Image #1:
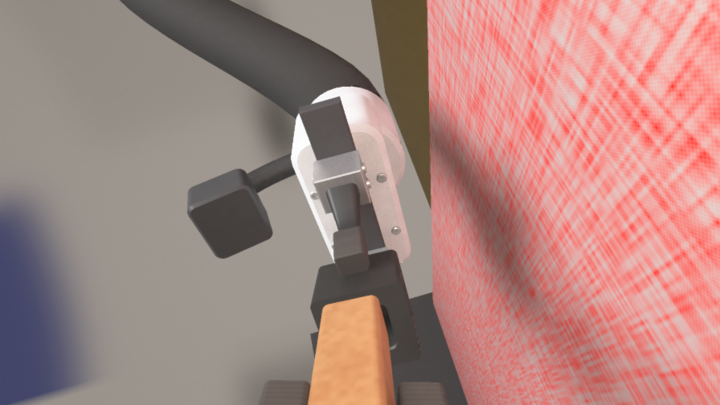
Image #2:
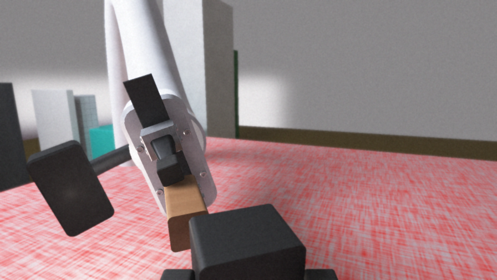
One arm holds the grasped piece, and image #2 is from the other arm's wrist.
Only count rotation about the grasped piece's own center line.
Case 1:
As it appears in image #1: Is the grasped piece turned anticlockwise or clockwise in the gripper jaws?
Anticlockwise

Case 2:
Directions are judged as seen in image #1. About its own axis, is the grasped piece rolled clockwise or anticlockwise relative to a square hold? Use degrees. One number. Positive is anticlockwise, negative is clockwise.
14.7

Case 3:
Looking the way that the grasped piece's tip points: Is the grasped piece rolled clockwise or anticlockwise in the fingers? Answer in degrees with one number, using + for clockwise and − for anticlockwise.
-14.7

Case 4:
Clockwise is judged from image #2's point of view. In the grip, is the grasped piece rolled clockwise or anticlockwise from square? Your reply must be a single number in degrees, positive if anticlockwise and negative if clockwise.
-14.7
